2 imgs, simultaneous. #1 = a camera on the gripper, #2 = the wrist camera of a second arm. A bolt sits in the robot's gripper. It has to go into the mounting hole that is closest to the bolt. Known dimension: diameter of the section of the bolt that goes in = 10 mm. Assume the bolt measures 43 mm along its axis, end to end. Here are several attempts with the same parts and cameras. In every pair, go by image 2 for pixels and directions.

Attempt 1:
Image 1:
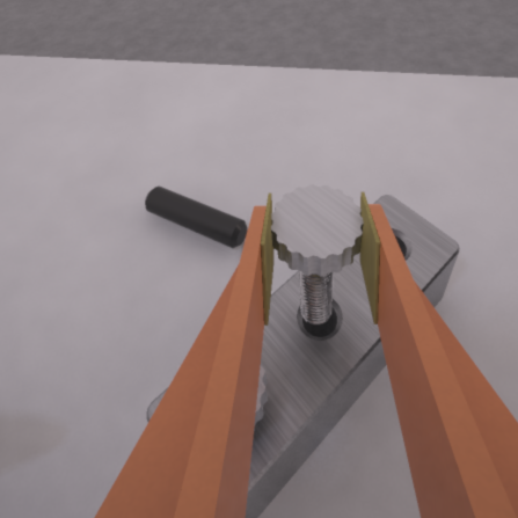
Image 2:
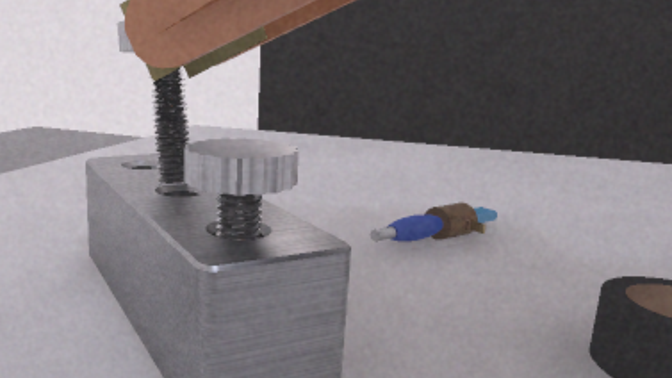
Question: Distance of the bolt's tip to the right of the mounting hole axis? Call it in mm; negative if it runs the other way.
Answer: -1.4

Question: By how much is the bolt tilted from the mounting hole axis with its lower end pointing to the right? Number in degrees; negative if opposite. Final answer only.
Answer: 4

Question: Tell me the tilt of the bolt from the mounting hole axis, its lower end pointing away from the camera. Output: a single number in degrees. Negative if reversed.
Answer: -3

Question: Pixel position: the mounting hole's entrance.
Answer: (180, 190)

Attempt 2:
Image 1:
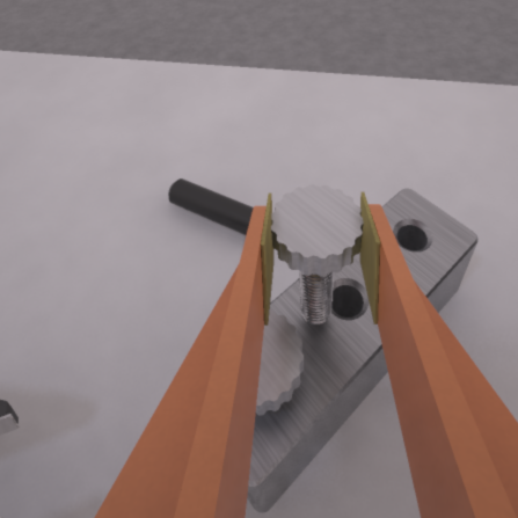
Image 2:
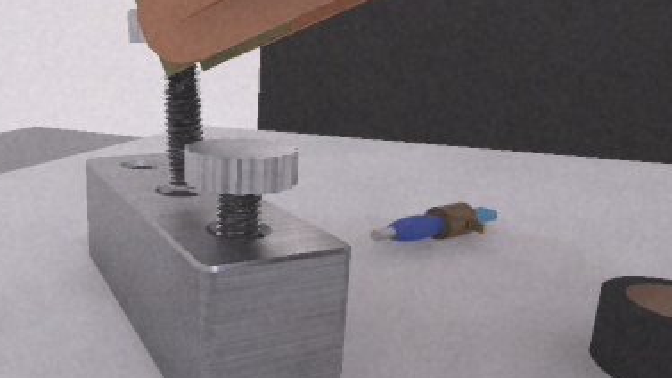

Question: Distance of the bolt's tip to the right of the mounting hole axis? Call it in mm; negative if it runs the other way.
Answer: 1.7

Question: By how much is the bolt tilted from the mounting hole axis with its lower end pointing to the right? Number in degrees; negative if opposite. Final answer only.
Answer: 3

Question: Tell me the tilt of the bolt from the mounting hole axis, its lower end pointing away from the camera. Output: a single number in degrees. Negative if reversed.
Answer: -1

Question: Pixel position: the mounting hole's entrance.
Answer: (180, 190)

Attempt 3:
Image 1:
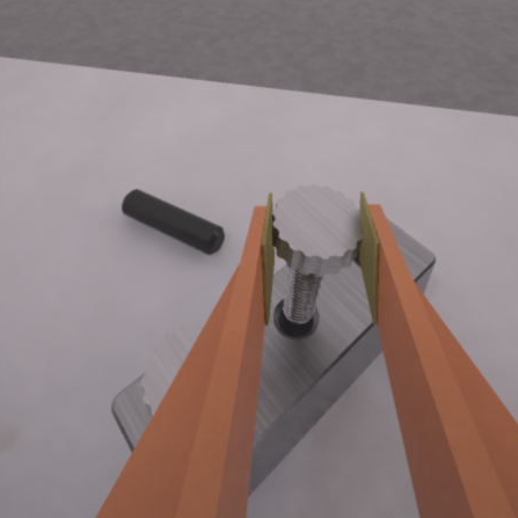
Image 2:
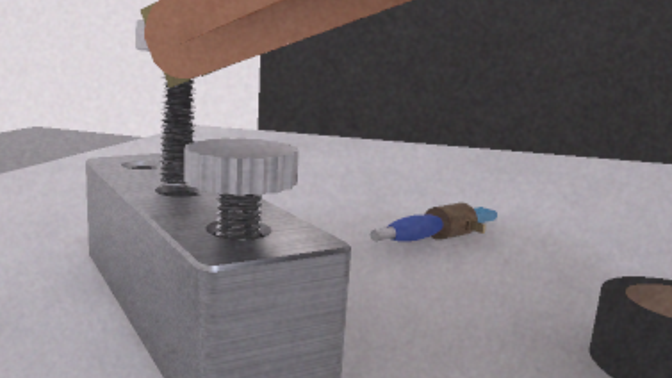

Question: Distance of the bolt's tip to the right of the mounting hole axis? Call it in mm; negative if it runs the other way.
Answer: -1.2

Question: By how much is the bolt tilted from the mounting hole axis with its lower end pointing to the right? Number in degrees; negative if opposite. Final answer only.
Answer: -2

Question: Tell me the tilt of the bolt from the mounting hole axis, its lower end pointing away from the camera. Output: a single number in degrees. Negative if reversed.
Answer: -4

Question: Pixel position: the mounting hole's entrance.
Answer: (180, 190)
